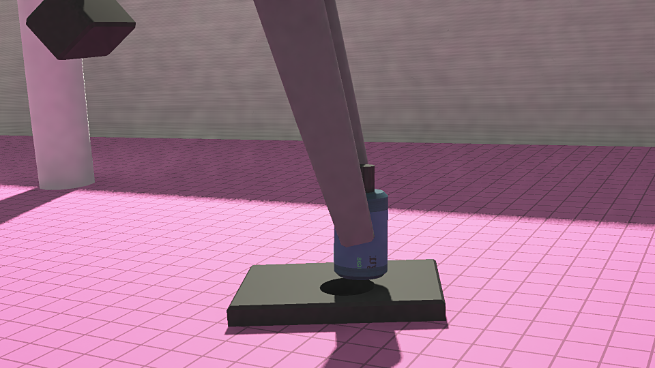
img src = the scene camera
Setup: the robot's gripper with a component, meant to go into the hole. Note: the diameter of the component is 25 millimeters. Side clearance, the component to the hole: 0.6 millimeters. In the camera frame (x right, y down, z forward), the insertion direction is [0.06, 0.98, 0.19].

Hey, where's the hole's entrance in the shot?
(347, 286)
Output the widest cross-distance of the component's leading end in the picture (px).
45 px
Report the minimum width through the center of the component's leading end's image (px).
11 px
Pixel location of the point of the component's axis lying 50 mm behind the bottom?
(361, 168)
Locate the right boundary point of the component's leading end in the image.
(382, 274)
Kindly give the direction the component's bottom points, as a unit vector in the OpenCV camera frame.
[0.00, 0.99, 0.12]
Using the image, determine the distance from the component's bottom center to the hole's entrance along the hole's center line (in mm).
5.9 mm
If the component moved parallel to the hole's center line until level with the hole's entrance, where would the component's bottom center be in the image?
(361, 286)
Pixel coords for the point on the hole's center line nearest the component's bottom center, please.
(346, 274)
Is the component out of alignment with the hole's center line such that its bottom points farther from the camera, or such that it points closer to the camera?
Closer
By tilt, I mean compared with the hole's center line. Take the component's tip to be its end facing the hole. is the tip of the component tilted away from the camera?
no
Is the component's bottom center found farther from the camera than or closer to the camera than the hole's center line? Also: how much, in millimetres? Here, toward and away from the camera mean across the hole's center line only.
Closer, 1.2 mm
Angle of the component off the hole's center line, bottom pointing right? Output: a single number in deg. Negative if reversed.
-3
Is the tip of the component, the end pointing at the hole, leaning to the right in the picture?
No
